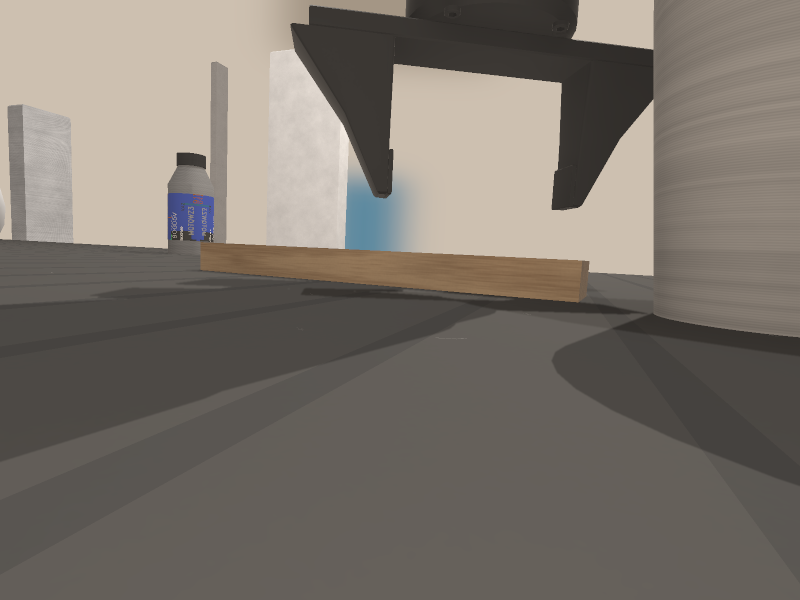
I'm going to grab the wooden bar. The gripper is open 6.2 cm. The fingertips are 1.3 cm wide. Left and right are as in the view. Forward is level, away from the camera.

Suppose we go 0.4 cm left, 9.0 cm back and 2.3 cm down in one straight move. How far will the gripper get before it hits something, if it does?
About 2.2 cm
